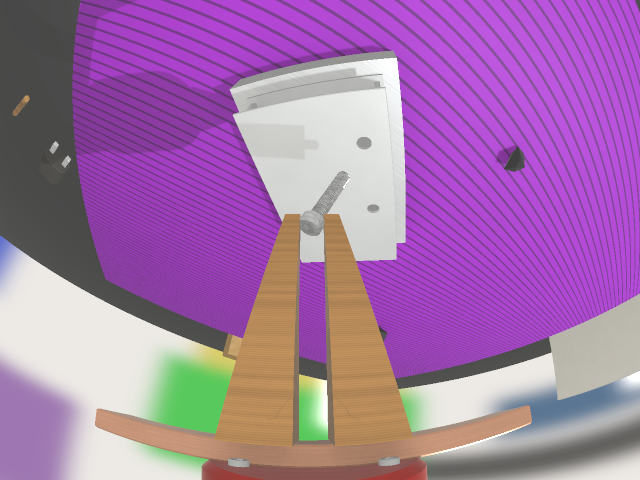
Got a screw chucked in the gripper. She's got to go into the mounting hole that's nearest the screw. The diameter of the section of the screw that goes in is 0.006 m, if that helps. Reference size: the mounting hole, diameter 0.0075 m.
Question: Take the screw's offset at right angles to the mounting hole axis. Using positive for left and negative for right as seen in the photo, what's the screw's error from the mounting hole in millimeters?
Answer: +8.6 mm
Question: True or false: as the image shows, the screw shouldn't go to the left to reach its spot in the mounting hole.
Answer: True
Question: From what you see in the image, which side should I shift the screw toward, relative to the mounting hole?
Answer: The right
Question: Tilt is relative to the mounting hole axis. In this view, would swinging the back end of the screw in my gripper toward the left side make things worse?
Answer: Yes
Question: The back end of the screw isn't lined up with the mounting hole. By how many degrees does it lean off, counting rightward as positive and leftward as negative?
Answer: -18°
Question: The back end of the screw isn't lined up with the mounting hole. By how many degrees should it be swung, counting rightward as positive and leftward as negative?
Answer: +18°
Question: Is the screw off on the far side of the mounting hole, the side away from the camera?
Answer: Yes
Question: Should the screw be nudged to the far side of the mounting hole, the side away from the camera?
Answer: No
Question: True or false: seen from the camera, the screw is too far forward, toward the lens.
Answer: False
